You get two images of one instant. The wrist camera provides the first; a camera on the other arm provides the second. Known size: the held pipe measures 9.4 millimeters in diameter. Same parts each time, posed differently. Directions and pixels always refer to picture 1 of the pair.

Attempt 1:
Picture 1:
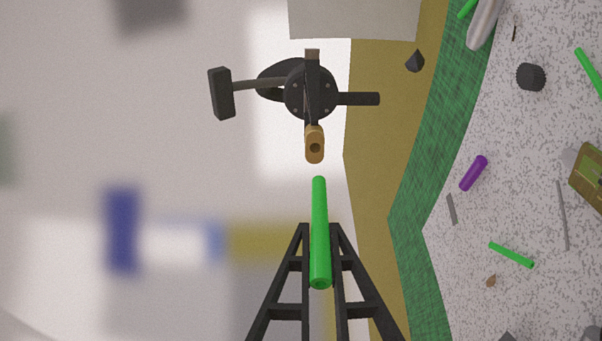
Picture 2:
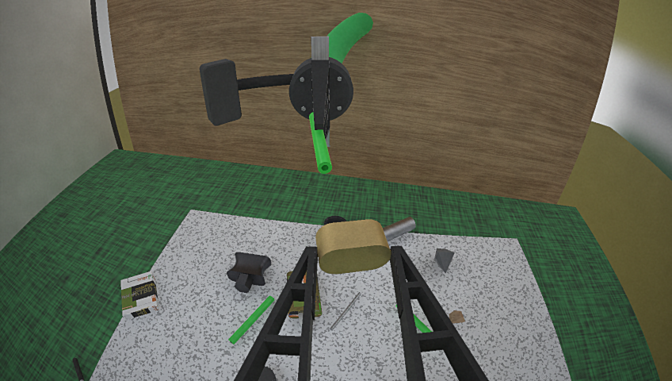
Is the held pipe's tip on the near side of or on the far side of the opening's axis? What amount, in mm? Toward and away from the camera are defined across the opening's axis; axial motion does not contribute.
5 mm to the near side

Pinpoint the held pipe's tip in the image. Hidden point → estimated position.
(318, 181)

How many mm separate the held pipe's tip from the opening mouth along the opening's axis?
61 mm

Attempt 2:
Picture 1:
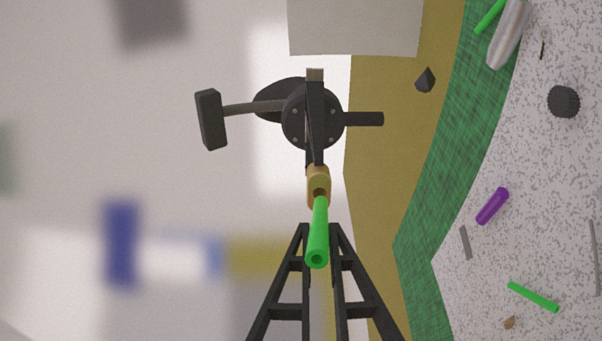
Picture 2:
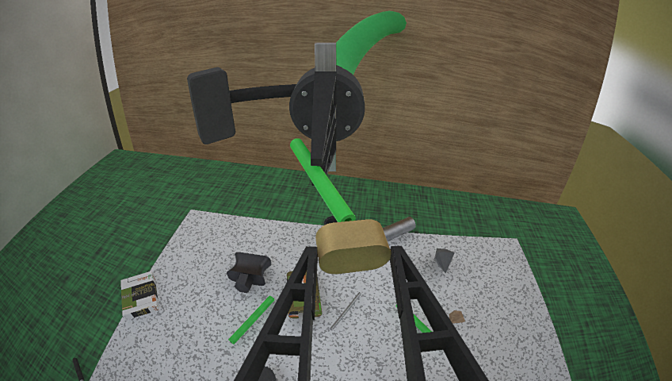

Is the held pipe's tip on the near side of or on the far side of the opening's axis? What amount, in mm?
1 mm to the far side

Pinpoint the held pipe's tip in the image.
(321, 202)

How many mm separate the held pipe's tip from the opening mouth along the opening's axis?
9 mm

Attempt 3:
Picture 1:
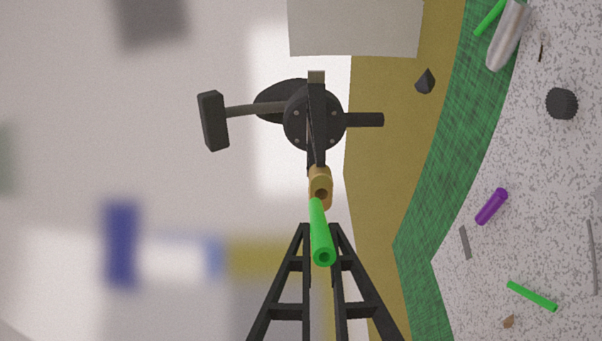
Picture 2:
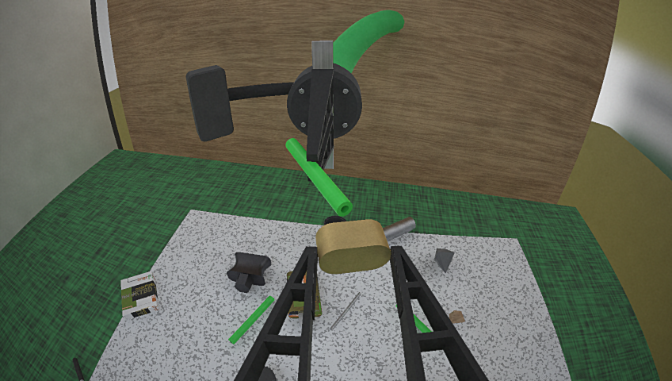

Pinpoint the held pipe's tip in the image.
(314, 204)

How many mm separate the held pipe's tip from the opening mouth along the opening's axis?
13 mm

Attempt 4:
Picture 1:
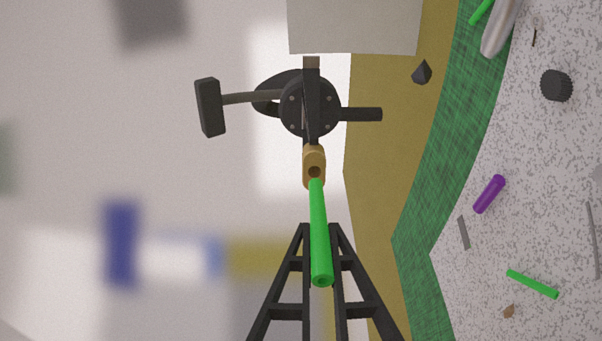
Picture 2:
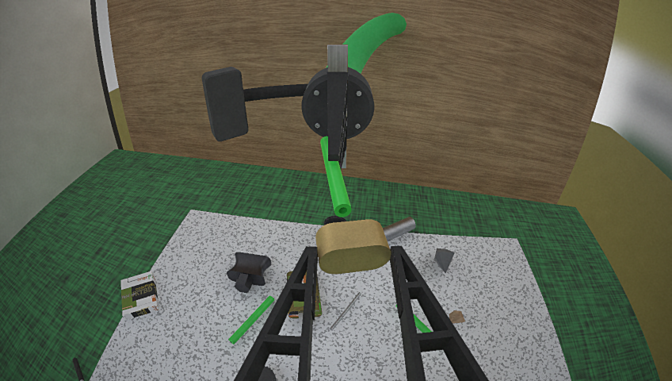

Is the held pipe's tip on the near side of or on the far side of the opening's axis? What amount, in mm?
0 mm

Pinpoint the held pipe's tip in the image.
(315, 184)

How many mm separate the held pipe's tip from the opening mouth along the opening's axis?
18 mm
